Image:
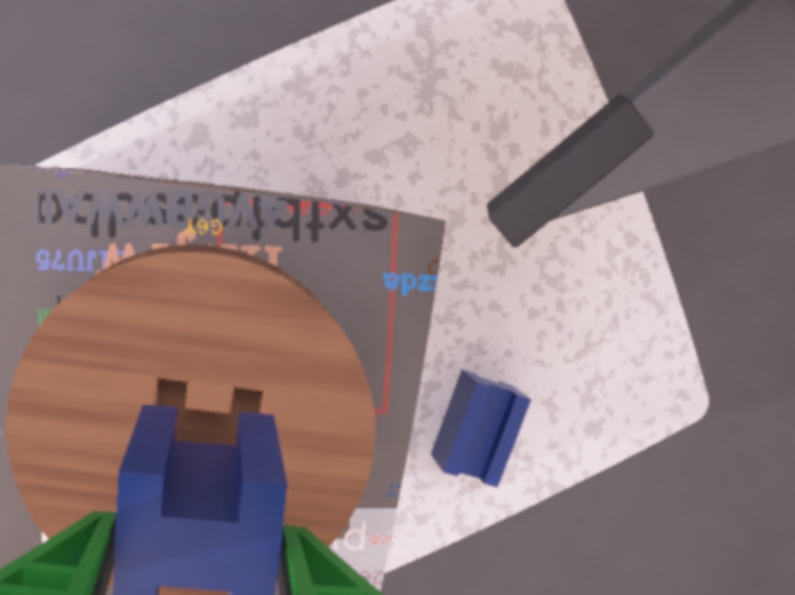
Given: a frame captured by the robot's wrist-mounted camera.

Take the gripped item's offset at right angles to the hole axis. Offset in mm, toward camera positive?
6.1 mm

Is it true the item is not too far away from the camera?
Yes

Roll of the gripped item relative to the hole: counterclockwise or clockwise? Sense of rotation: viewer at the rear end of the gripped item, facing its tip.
counterclockwise

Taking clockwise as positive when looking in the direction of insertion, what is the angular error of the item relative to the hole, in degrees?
-3°

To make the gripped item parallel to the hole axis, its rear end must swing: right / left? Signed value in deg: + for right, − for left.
0

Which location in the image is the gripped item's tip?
(203, 471)

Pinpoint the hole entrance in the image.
(204, 435)

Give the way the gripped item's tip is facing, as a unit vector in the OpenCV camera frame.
[0.03, -0.18, 0.98]

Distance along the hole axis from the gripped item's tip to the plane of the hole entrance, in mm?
44.5 mm

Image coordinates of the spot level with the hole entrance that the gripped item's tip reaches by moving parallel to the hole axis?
(208, 411)
